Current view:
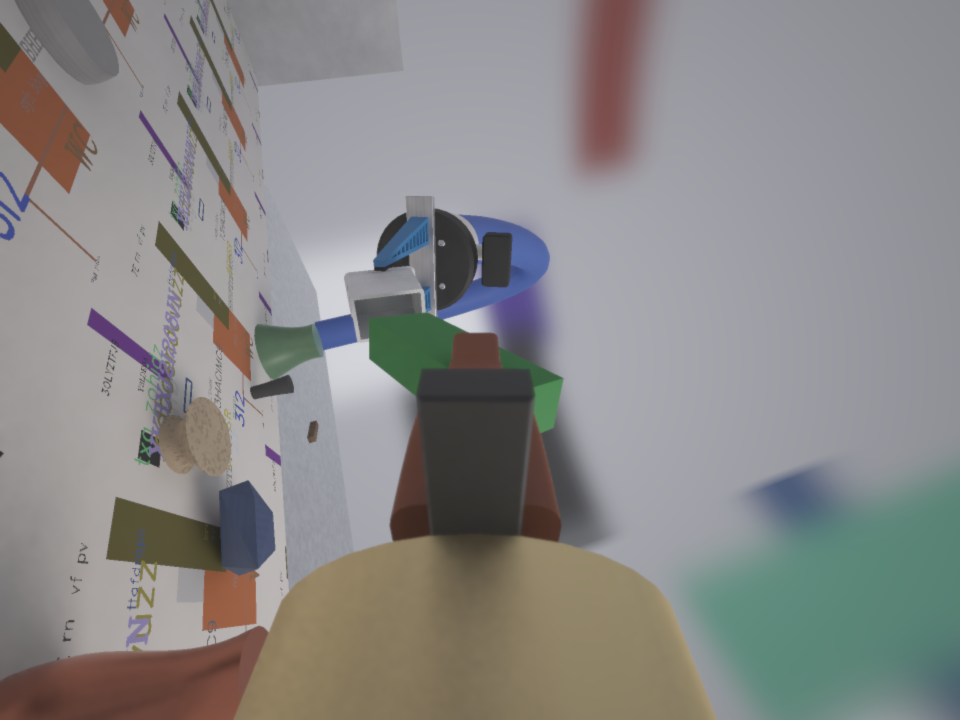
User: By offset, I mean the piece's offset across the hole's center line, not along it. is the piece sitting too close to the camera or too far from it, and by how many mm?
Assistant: too far from the camera, 1.9 mm
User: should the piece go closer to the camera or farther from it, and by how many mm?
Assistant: closer to the camera, 1.9 mm
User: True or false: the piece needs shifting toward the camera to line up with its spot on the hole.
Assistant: True
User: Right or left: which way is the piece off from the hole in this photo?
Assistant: It's off to the right.
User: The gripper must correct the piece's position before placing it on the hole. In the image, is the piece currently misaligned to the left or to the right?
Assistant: To the right
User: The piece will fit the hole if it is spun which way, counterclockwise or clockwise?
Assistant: counterclockwise
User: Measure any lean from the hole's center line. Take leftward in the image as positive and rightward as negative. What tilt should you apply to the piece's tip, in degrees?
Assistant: -21.1°
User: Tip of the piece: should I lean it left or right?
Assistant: Right.
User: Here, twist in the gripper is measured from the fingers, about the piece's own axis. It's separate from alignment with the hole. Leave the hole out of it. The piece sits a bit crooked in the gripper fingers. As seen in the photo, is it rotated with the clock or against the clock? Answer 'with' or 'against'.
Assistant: with
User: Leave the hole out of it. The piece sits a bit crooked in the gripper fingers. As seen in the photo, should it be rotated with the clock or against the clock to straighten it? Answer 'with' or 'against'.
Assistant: against
